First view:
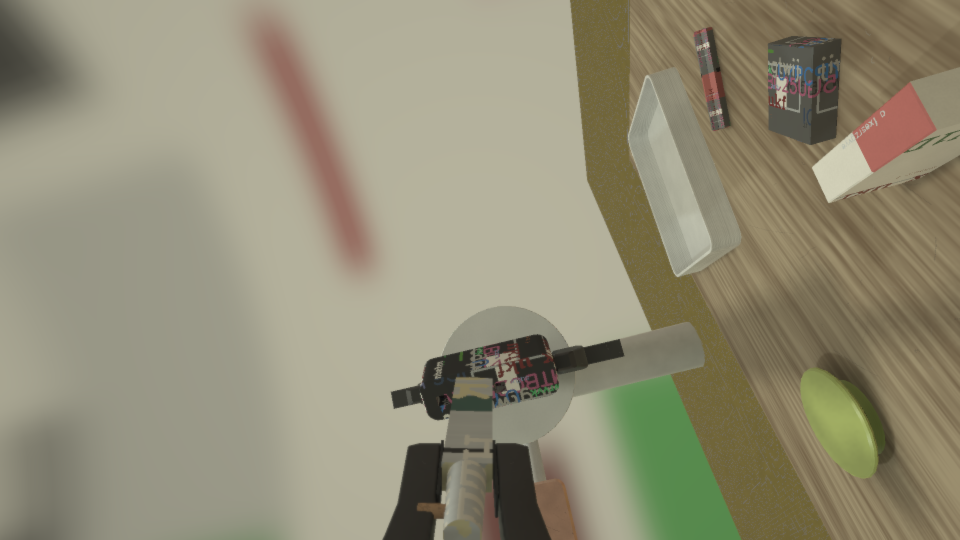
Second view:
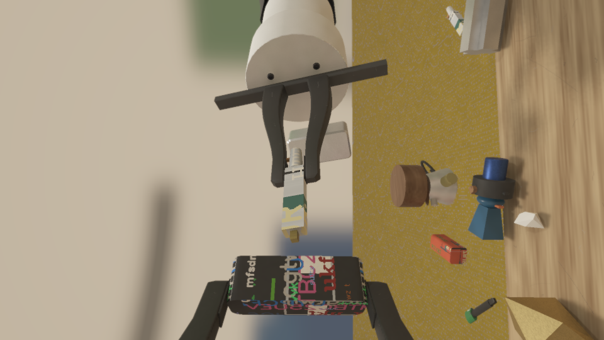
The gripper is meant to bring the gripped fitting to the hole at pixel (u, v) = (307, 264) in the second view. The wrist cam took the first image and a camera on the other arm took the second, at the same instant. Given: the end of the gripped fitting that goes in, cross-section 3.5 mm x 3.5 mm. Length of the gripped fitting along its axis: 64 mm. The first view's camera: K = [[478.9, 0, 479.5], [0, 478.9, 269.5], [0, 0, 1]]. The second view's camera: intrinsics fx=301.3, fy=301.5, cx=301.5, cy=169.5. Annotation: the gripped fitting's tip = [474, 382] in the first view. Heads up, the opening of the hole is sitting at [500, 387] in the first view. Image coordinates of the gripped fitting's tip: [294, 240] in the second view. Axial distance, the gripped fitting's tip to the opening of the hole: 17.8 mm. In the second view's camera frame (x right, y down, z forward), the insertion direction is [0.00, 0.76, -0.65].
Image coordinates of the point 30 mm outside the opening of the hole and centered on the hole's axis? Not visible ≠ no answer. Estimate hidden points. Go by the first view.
[504, 441]
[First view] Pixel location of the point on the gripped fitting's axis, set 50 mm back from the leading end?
[466, 485]
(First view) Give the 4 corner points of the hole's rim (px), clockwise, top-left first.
[493, 383], [504, 381], [507, 390], [496, 393]
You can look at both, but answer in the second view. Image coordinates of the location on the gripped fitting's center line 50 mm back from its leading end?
[295, 167]
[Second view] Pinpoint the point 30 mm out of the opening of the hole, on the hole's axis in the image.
[307, 201]
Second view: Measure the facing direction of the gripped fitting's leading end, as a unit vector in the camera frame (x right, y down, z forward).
[0.00, 0.69, -0.73]
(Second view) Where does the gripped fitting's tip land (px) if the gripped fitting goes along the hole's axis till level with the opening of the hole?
[293, 278]
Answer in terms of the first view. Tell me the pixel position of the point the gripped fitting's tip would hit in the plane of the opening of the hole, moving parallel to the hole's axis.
[474, 355]
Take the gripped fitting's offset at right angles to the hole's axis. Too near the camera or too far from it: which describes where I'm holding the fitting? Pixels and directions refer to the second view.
Too far from it.
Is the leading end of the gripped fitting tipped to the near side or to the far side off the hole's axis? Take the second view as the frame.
near side
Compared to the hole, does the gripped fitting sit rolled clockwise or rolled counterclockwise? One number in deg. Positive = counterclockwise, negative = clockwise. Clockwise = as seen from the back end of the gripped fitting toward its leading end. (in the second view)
-15
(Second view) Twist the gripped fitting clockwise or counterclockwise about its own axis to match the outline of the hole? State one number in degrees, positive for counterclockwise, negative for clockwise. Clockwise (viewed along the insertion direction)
15
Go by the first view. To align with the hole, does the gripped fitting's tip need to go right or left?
right
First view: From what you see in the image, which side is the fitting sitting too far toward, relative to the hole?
The left
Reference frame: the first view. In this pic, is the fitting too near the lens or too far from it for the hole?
Too near
